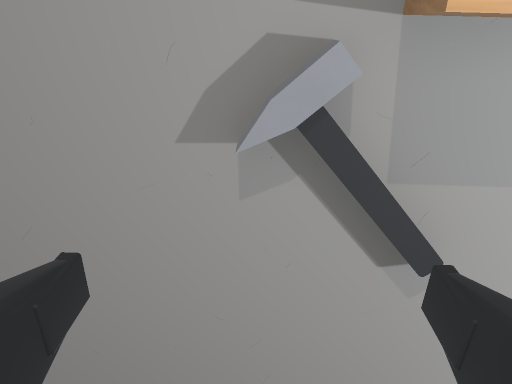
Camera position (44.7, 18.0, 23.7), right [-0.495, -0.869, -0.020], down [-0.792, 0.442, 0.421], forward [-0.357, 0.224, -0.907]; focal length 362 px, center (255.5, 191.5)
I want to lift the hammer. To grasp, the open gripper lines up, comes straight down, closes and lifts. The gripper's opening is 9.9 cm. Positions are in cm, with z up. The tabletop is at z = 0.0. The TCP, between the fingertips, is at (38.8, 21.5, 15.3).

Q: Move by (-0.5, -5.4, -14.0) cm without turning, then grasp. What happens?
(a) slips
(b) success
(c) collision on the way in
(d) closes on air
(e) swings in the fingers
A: c

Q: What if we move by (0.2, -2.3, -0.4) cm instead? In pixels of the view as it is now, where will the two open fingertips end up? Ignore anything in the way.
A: (148, 229) and (497, 240)

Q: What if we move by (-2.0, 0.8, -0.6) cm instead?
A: (115, 317) and (414, 328)

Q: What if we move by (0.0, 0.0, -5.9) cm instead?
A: (146, 190) and (371, 197)

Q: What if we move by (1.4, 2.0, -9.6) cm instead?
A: (120, 157) and (306, 163)

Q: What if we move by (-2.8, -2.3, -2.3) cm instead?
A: (215, 265) and (489, 275)

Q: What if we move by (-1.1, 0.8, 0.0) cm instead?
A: (91, 311) and (412, 322)

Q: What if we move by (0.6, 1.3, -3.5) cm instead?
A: (91, 219) and (350, 228)
